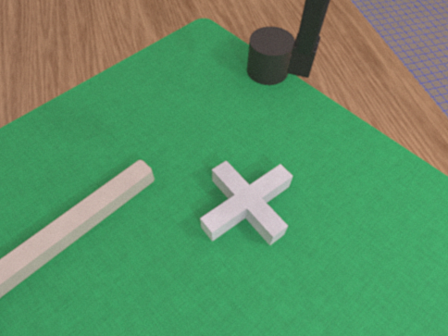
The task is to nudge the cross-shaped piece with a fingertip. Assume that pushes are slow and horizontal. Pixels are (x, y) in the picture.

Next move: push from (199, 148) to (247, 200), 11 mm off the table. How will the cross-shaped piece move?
It slides along with almost no turn.
